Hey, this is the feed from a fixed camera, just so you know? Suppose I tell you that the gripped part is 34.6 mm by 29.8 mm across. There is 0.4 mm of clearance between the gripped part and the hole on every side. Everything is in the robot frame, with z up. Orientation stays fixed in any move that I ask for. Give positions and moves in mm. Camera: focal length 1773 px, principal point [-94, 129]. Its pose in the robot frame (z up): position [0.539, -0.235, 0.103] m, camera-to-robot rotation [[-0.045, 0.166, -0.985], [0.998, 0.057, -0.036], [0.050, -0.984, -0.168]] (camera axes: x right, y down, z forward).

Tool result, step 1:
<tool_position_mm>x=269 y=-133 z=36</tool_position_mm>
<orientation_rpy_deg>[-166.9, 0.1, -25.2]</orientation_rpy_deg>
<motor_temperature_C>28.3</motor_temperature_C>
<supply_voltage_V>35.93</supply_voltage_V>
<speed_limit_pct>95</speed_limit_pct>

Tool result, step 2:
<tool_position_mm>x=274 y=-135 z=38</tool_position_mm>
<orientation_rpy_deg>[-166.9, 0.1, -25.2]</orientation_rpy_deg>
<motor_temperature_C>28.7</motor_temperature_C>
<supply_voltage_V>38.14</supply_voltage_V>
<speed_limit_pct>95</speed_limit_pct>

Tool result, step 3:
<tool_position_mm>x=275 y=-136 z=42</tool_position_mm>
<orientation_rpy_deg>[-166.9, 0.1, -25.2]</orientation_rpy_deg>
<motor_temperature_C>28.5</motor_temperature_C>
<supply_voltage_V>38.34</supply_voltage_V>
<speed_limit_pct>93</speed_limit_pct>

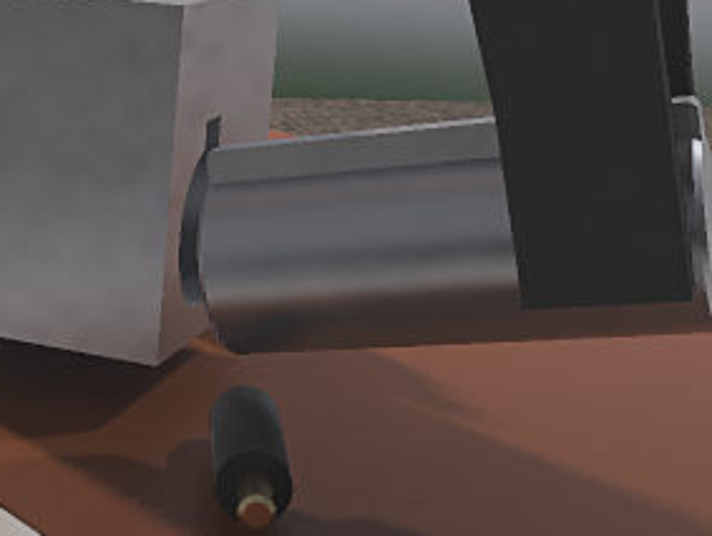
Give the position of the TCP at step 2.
x=274 y=-135 z=38
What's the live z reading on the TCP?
42 mm
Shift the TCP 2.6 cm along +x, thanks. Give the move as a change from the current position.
x=26 y=0 z=0
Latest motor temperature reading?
28.5 C
